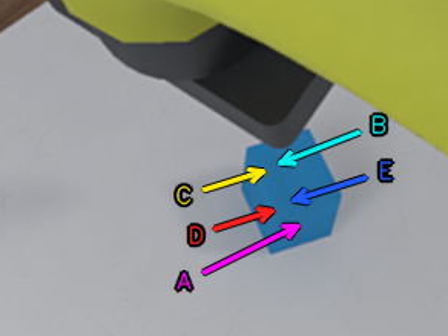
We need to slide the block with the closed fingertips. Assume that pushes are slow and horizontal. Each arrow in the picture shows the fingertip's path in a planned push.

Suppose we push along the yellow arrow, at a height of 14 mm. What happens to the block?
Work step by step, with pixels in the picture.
The push goes from [204, 189] to [262, 171].
In the picture, it goes mostly right.
The center of mass is at [289, 192]. Projected to the push's height, it's at [288, 198].
The push's line passes above the center of mass.
Pushing right, above the center of mass, turns it clockwise.
Answer: It slides, and turns clockwise by about 20° (seen from above).
